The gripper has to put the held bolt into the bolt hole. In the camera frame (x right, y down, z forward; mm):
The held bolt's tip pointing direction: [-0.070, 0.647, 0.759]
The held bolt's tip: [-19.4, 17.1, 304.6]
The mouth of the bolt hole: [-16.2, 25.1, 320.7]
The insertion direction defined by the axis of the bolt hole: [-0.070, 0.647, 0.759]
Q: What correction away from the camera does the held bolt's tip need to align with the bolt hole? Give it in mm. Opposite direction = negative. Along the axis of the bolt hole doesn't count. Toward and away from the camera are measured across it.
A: +4.3

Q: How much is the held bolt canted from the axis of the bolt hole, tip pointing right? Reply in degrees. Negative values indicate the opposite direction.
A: 0.0

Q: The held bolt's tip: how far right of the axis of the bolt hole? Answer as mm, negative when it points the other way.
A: -4.4
